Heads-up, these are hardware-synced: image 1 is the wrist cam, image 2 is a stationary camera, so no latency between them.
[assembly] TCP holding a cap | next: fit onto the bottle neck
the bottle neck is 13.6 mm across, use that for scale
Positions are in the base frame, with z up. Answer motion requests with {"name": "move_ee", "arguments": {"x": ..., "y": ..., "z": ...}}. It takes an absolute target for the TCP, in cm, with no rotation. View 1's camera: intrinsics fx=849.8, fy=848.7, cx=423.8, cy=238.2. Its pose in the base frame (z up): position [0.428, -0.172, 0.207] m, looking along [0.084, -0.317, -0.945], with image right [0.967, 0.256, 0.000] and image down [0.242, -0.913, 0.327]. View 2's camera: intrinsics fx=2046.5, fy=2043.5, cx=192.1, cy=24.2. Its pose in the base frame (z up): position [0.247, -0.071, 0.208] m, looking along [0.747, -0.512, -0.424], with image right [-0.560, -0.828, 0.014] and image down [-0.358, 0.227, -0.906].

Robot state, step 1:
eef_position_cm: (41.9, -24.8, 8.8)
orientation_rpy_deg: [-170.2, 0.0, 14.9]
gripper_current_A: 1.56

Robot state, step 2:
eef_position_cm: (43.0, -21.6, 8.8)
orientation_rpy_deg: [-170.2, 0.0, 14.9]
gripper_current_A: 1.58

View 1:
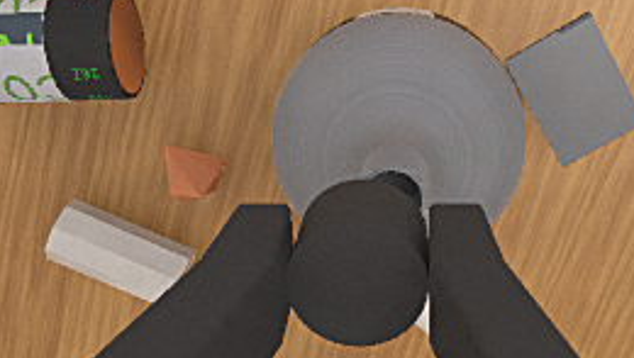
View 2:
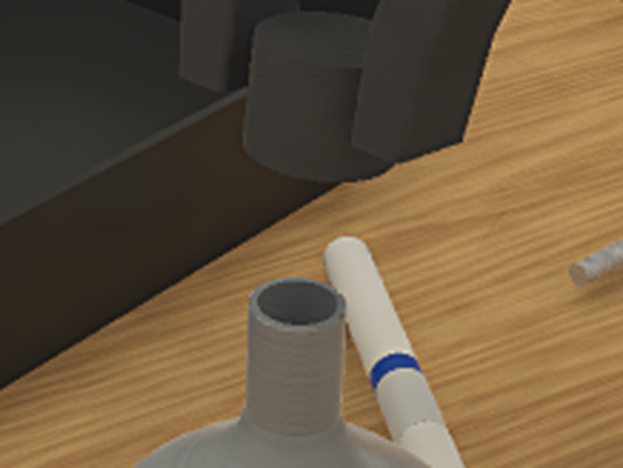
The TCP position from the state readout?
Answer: (43.0, -21.6, 8.8)

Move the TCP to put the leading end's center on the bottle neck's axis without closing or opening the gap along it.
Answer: {"name": "move_ee", "arguments": {"x": 43.4, "y": -21.6, "z": 8.8}}

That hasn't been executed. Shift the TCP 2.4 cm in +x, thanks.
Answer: {"name": "move_ee", "arguments": {"x": 45.4, "y": -21.6, "z": 8.8}}
